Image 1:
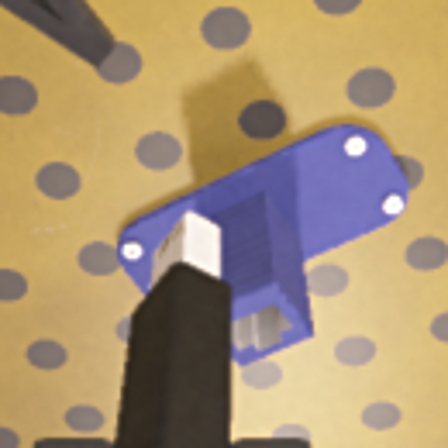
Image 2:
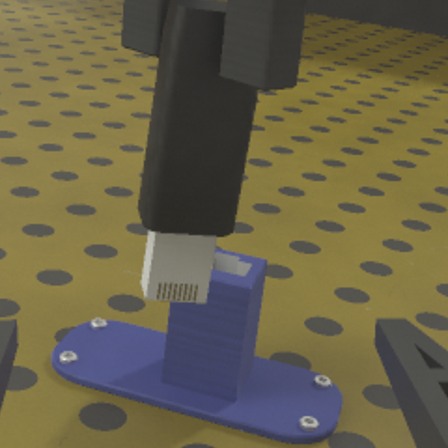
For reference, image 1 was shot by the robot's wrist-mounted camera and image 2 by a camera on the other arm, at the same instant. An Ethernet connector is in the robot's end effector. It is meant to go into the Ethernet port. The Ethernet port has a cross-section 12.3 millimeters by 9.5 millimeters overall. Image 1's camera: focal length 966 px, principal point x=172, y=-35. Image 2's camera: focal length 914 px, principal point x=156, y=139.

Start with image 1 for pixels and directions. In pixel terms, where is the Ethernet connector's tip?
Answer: x=186, y=238

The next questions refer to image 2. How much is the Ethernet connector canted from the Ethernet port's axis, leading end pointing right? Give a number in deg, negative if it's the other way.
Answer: -2

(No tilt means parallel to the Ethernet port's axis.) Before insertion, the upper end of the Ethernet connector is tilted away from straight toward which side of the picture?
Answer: Right

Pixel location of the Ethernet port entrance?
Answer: x=222, y=264

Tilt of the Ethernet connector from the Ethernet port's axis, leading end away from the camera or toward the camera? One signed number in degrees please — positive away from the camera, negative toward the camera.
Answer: 1

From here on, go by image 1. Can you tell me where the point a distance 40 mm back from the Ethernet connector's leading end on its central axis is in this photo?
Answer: x=171, y=431

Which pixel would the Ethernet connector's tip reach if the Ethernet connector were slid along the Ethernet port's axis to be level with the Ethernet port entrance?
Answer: x=186, y=218

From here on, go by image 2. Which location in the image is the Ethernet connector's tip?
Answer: x=172, y=293

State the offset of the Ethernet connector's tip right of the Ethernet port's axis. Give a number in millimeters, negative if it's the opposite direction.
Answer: -9.3

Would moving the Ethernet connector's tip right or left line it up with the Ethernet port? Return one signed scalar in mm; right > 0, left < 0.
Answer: 9.3

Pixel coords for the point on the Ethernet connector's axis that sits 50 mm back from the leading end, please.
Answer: x=213, y=38

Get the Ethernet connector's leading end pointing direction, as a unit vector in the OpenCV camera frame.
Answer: [-0.14, 0.94, 0.31]

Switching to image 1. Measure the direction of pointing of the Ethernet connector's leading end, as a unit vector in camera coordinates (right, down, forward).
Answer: [0.06, -0.44, 0.89]

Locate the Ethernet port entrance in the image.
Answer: x=256, y=327

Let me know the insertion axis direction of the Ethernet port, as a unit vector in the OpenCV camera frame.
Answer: [0.02, -0.43, 0.90]

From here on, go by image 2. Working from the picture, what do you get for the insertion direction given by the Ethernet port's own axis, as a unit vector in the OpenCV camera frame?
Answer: [-0.10, 0.95, 0.29]

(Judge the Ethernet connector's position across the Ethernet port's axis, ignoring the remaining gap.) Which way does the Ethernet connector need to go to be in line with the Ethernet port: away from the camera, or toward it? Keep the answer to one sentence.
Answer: It needs to go away from the camera.

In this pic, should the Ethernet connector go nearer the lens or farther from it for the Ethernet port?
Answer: Farther

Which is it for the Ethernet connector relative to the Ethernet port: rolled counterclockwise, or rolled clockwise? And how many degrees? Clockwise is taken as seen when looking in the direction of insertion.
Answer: counterclockwise, 28°

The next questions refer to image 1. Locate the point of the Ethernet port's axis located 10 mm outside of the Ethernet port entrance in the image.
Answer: x=259, y=367

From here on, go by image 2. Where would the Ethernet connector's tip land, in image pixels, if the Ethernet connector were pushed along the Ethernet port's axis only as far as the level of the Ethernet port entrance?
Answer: x=170, y=319

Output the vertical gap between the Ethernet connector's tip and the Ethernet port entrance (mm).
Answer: 5.5 mm

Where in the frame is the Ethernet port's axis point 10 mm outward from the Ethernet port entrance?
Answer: x=227, y=222

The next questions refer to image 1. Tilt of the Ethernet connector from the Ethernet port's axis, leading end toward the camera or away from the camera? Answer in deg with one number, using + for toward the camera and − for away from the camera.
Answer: 1

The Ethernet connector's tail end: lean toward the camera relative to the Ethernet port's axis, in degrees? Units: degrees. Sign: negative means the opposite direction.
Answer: -1

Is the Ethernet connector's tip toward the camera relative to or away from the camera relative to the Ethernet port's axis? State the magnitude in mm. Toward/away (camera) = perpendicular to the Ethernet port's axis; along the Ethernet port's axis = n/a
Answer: toward, 27.8 mm

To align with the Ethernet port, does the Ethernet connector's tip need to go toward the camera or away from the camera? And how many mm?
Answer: away, 27.8 mm
